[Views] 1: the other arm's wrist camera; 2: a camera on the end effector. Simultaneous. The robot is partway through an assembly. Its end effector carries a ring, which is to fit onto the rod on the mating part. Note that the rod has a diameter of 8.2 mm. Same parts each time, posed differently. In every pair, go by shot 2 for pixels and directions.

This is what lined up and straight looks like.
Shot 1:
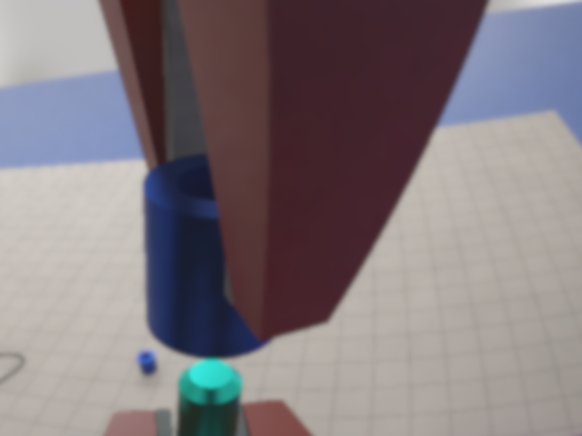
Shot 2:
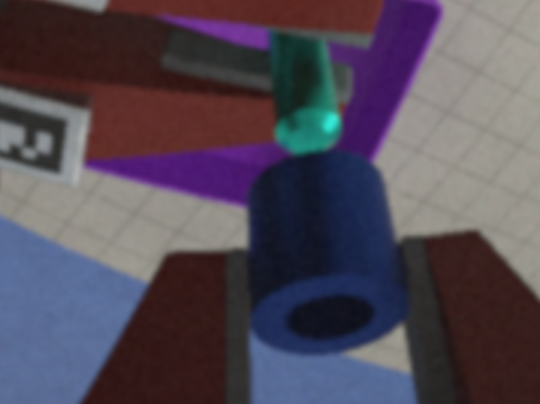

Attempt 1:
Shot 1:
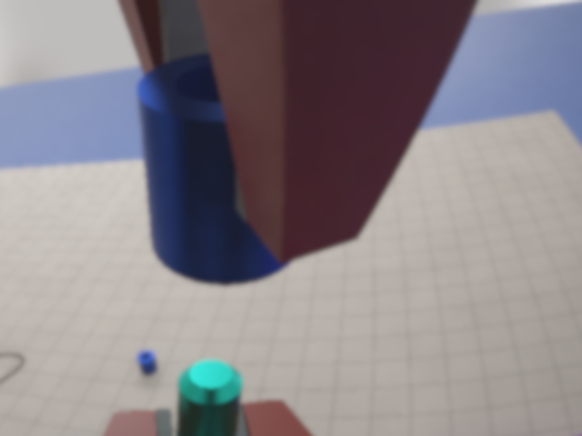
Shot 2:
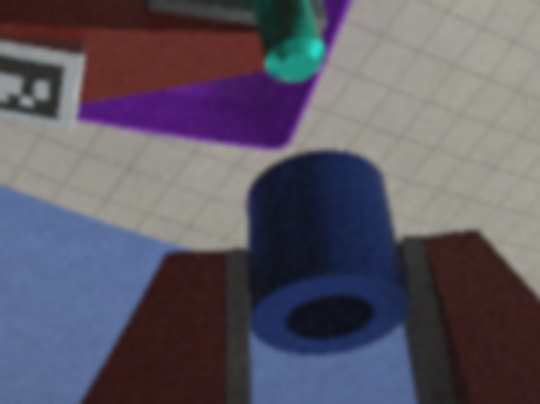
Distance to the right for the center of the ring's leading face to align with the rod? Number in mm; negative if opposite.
1.9
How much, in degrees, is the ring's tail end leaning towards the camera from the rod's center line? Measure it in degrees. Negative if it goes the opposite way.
6
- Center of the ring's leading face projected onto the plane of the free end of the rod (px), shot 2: (284, 70)
